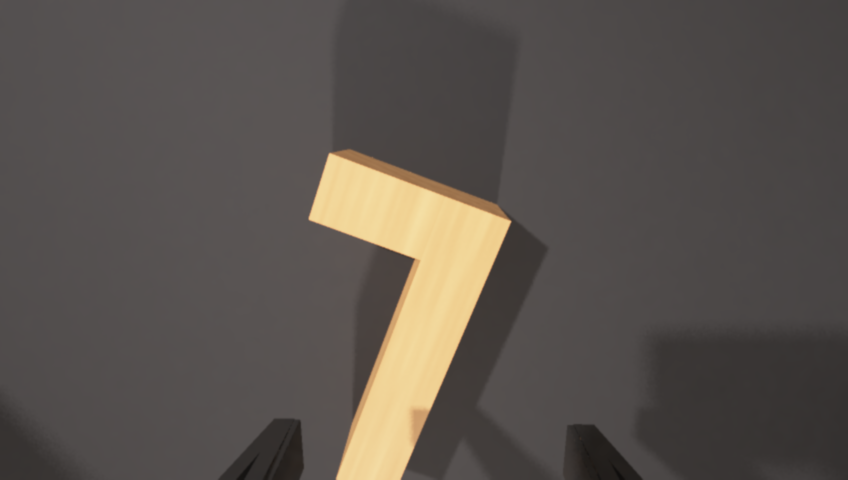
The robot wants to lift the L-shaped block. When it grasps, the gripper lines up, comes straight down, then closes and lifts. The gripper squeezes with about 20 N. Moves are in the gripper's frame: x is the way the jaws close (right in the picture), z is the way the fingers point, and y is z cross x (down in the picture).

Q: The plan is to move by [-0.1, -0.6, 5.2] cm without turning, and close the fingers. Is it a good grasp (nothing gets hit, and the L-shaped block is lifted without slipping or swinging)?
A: Yes

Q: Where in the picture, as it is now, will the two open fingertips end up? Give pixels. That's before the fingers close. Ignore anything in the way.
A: [349, 309] and [515, 311]

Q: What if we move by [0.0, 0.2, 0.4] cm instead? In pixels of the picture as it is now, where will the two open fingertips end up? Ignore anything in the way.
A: [308, 437] and [558, 442]

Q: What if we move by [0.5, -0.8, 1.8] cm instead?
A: [345, 358] and [566, 361]

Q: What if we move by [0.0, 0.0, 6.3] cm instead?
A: [358, 312] and [510, 315]
